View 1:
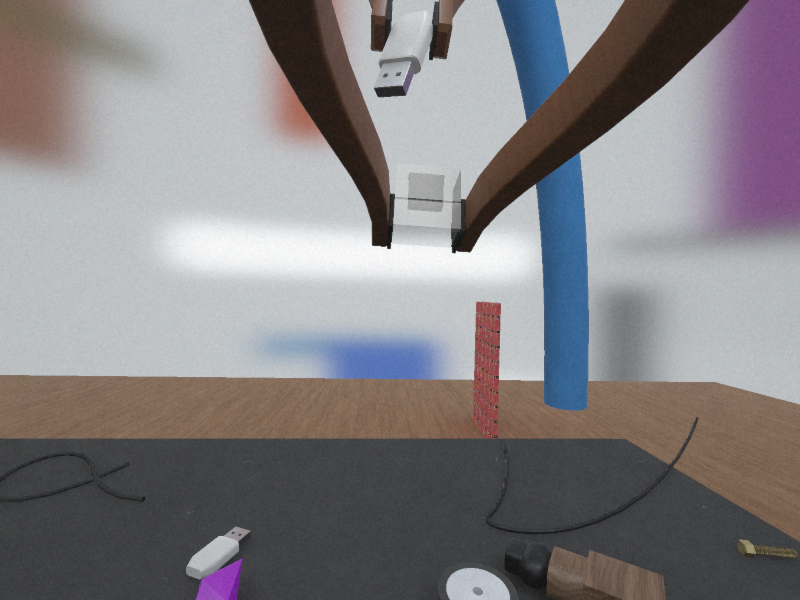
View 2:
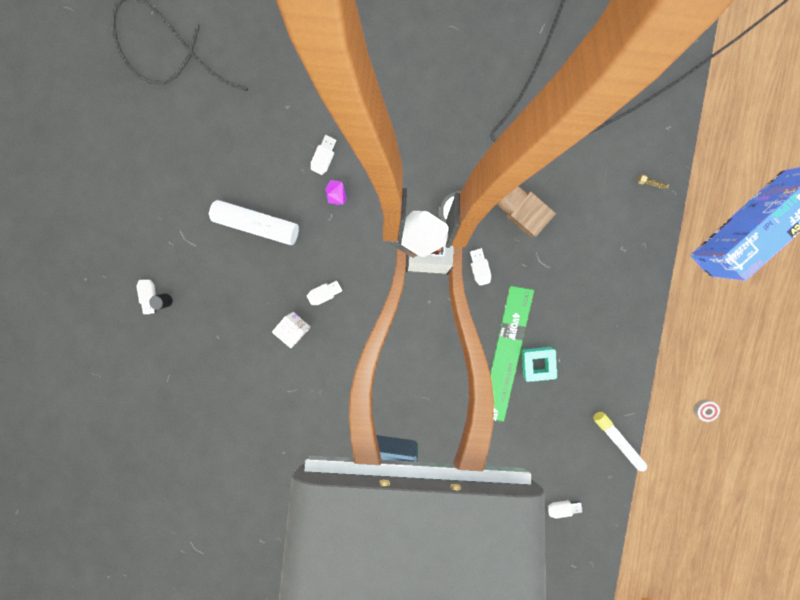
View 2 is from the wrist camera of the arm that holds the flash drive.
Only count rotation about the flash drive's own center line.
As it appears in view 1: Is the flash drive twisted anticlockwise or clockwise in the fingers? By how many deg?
anticlockwise, 24 degrees
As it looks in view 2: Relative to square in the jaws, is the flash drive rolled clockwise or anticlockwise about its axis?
clockwise
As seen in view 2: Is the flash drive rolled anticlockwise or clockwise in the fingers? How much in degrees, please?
clockwise, 24 degrees
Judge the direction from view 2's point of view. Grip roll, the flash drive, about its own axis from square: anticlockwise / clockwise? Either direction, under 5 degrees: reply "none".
clockwise
